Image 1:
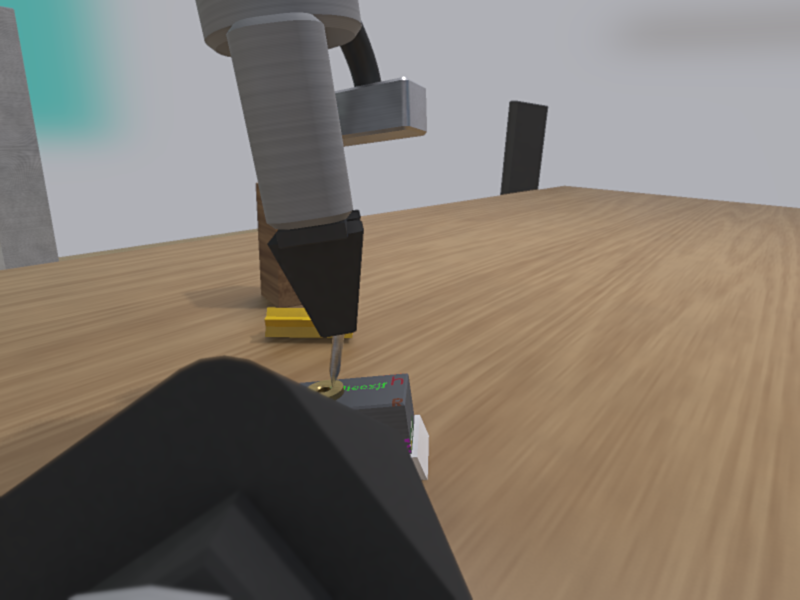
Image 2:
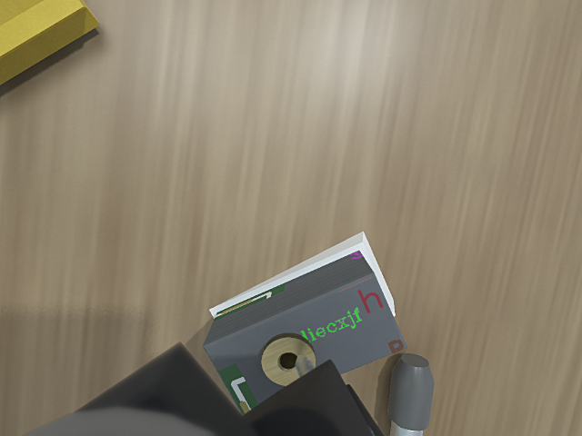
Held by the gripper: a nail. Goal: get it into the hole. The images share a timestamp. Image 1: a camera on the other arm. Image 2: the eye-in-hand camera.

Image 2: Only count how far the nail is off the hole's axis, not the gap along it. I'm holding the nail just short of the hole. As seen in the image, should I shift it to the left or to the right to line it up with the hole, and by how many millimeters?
To the left, 3.3 mm
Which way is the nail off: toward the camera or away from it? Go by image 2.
Toward the camera, 2.3 mm.
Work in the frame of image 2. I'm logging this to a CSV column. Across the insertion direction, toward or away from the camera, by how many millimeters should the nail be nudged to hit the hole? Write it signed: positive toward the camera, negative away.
-2.3
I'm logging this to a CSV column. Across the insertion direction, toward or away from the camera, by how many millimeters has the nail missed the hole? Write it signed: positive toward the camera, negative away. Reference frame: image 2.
2.3
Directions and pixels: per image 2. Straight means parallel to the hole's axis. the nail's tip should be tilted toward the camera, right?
yes
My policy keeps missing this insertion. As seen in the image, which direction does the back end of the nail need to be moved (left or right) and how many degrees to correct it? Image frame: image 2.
Left, 9 degrees
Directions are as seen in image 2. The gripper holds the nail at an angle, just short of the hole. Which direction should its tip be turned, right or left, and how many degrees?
Right, 9 degrees
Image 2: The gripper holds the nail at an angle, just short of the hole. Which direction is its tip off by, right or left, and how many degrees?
Left, 9 degrees
